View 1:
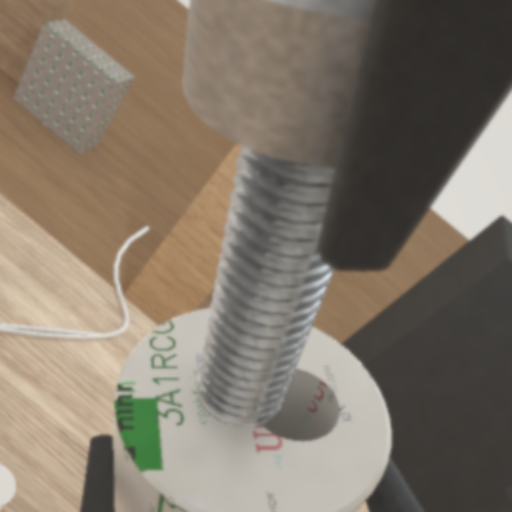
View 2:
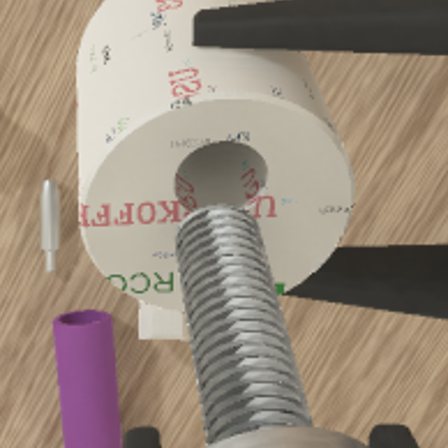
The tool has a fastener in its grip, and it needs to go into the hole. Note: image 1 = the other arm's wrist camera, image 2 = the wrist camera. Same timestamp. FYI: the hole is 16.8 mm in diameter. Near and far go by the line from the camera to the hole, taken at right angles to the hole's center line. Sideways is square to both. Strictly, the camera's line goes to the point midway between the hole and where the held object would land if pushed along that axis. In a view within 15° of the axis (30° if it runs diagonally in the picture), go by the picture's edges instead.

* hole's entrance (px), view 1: (293, 402)
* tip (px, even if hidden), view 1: (238, 392)
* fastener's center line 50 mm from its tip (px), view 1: (308, 144)
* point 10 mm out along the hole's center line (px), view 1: (307, 368)
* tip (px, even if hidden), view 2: (216, 235)
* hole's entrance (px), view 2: (221, 181)
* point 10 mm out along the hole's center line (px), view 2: (228, 215)
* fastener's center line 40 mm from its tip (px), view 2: (252, 402)
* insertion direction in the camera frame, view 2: [-0.02, -0.68, 0.73]
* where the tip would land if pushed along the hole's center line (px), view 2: (214, 227)
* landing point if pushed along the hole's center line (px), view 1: (236, 399)

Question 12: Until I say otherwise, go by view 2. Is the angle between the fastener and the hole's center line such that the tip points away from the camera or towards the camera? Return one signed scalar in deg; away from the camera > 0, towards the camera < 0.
-1

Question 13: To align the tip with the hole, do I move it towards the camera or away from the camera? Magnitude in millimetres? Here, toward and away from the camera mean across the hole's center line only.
towards, 10.0 mm

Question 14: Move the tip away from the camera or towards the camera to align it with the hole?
towards

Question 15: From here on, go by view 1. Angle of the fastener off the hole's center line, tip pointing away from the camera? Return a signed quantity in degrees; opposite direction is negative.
1
